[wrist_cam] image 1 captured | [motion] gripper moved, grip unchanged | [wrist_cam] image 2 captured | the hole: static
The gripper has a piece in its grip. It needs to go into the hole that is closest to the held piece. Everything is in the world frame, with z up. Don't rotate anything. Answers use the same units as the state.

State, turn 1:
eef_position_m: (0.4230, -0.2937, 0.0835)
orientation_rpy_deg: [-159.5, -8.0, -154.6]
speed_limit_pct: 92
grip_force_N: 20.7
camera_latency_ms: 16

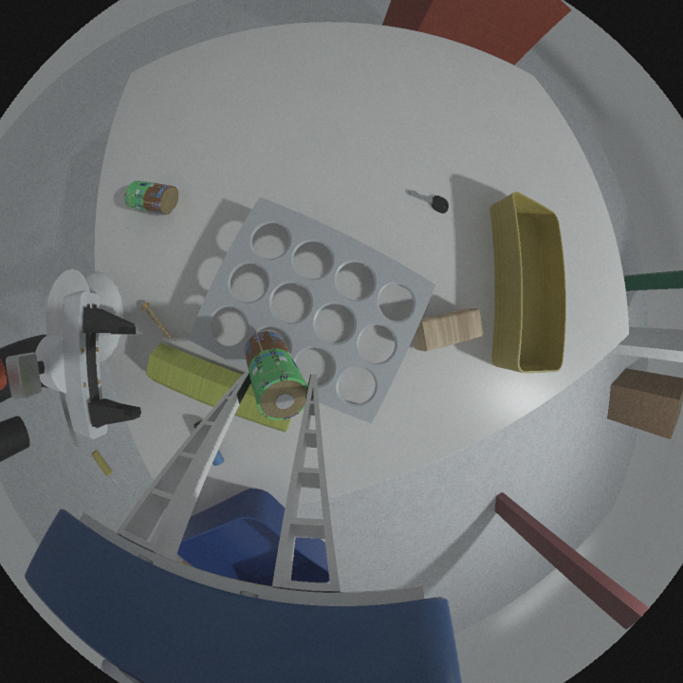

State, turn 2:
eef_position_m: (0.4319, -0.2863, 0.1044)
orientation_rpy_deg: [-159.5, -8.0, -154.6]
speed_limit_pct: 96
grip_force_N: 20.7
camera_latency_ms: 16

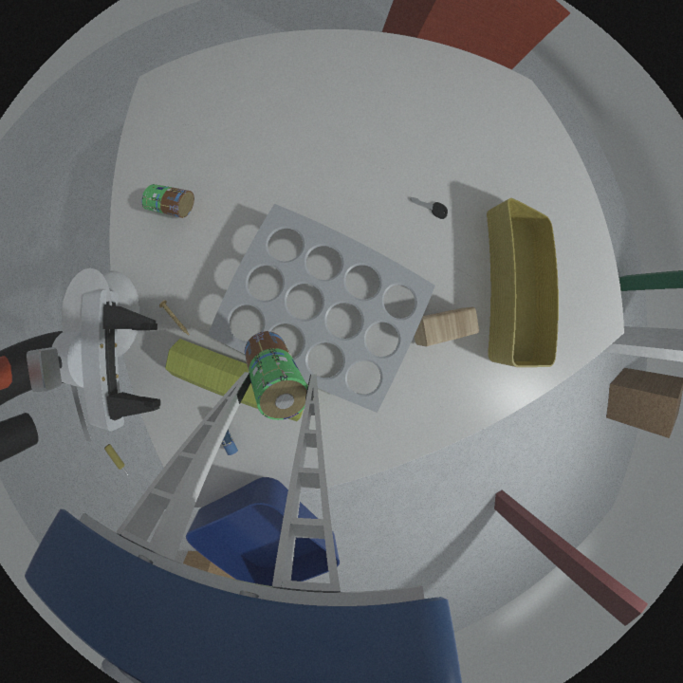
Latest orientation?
[-159.5, -8.0, -154.6]
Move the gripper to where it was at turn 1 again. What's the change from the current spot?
(-0.0089, -0.0074, -0.0209)
